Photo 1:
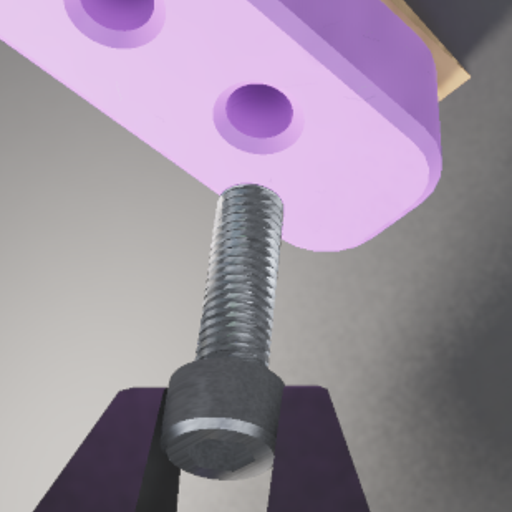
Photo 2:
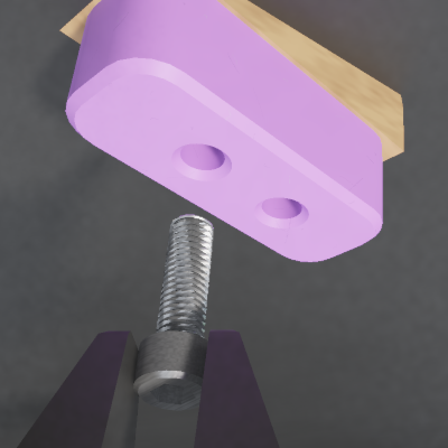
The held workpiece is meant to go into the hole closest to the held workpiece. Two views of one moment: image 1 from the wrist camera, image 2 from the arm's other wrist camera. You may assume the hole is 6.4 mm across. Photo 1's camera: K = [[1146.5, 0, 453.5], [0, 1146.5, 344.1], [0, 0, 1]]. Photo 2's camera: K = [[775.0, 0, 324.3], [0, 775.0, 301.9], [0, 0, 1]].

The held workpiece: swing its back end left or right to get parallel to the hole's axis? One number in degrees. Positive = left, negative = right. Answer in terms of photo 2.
1

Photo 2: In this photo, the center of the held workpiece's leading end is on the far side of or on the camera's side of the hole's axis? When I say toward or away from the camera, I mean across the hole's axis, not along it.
Camera's side

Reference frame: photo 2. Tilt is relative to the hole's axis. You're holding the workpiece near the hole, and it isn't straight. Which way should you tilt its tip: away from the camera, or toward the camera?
toward

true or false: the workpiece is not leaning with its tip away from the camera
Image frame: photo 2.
false
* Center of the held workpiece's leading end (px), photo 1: x=251, y=203
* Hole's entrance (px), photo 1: x=258, y=118
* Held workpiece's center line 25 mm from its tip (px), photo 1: x=221, y=449
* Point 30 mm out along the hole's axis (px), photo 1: x=233, y=354
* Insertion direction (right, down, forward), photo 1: [-0.05, -0.74, 0.67]
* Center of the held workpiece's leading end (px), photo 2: x=192, y=227
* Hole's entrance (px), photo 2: x=201, y=163
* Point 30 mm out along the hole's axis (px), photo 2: x=177, y=354
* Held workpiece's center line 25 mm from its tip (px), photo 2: x=173, y=390
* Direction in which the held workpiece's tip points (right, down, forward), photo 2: [-0.01, -0.82, 0.57]
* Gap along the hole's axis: 11.5 mm
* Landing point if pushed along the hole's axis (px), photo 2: x=201, y=159
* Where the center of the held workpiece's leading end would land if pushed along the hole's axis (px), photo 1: x=259, y=124
